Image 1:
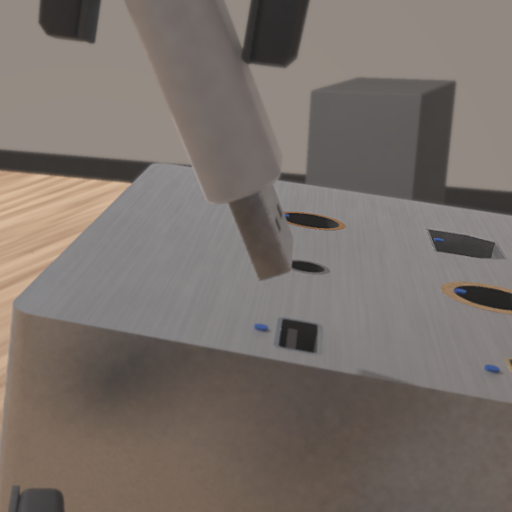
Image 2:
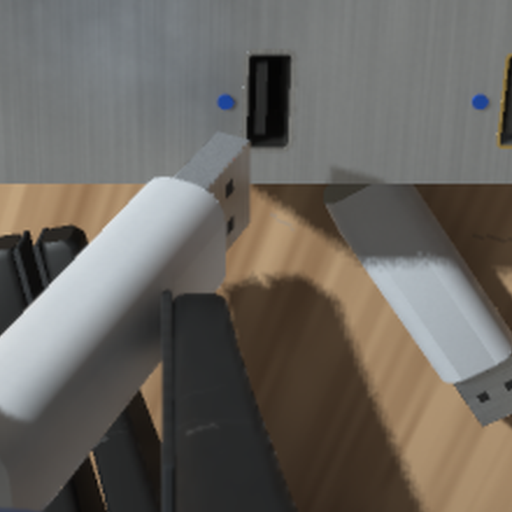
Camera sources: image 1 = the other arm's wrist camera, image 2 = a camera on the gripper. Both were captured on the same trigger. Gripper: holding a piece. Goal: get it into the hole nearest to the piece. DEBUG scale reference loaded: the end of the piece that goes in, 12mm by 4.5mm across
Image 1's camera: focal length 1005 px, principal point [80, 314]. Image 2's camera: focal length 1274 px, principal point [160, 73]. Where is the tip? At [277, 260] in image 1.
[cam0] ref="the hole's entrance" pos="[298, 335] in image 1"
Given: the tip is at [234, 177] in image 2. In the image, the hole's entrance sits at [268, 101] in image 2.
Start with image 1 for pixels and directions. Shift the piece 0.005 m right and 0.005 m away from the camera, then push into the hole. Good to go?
Not yet. Swing the piece's rear end 29° right and 9° away from the camera, pivoting on its tip. Then make that move, and guide it straight in.
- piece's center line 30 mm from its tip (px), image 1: [196, 53]
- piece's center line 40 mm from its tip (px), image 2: [49, 391]
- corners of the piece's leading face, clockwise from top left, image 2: [216, 129], [251, 139], [251, 223], [217, 213]
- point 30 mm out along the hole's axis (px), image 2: [291, 215]
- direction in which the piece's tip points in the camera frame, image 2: [0.48, -0.45, 0.75]
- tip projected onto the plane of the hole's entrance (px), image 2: [229, 135]
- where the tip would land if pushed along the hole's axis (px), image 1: [262, 340]
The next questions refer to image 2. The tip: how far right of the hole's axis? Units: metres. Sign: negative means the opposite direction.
-0.006
